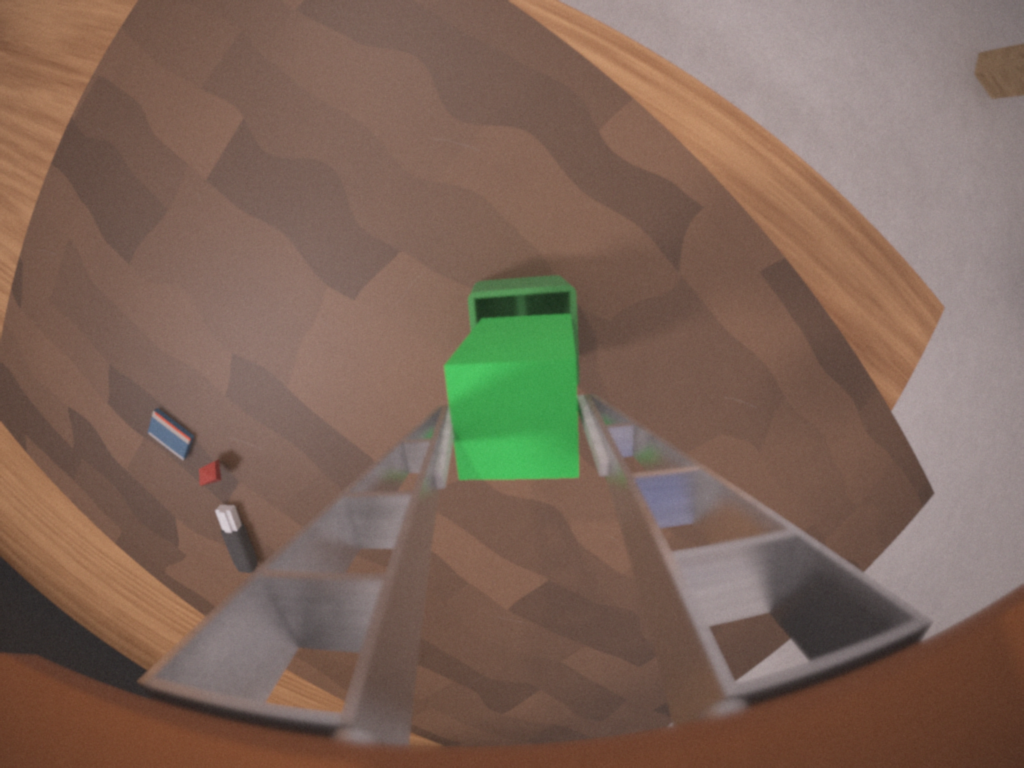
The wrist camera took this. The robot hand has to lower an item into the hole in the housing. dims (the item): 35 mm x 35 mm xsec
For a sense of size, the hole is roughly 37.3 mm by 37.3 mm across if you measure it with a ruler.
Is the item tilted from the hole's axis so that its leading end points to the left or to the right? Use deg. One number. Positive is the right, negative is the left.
7
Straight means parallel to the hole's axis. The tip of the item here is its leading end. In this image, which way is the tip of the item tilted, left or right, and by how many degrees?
Right, 7 degrees
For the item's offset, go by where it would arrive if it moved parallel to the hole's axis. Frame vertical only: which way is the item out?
Toward the bottom
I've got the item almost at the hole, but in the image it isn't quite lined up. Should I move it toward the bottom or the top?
top
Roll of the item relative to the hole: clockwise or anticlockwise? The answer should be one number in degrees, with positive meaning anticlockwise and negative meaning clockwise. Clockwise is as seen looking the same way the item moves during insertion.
0
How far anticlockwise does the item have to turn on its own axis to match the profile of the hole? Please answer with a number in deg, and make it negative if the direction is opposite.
0
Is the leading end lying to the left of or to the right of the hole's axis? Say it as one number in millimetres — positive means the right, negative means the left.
1
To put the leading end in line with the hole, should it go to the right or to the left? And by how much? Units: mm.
Left, 1 mm
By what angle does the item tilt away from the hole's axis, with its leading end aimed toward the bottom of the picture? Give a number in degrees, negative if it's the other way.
0
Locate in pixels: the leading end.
(528, 359)
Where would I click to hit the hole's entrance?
(525, 341)
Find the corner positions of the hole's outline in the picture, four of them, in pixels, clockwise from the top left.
(474, 299), (569, 292), (573, 381), (483, 388)
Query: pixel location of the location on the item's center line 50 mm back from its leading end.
(518, 404)
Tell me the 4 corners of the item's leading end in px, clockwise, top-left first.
(481, 318), (570, 313), (574, 398), (489, 401)
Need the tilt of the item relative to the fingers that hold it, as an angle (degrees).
8°
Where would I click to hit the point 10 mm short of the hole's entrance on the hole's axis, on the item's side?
(526, 347)
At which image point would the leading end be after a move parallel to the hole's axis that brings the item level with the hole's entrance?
(528, 357)
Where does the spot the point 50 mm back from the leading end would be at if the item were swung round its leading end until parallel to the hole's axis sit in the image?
(537, 404)
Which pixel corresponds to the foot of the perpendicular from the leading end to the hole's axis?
(525, 342)
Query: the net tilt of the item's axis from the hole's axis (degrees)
7°
